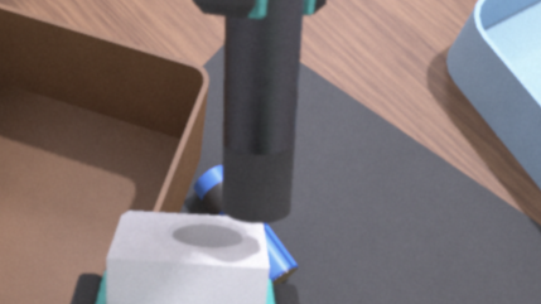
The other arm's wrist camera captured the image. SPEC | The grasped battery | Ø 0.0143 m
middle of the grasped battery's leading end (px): (255, 210)
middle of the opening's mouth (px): (207, 232)
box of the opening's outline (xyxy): [172, 220, 243, 245]
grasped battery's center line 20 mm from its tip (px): (259, 116)
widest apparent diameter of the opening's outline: 71 px
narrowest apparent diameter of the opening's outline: 25 px
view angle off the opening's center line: 69°
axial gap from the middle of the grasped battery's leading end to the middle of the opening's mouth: 8.7 mm
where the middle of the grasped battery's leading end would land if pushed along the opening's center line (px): (252, 249)
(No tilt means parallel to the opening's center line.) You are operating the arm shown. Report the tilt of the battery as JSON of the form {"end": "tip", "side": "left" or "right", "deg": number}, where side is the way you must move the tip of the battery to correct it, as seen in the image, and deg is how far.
{"end": "tip", "side": "left", "deg": 3}
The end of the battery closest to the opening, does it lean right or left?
It leans right.
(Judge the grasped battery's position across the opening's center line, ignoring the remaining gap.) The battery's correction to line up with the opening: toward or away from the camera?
Away
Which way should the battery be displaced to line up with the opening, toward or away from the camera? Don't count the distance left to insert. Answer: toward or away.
away
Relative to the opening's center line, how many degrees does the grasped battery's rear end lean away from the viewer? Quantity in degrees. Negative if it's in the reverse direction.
-5
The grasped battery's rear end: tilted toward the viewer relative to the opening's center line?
yes
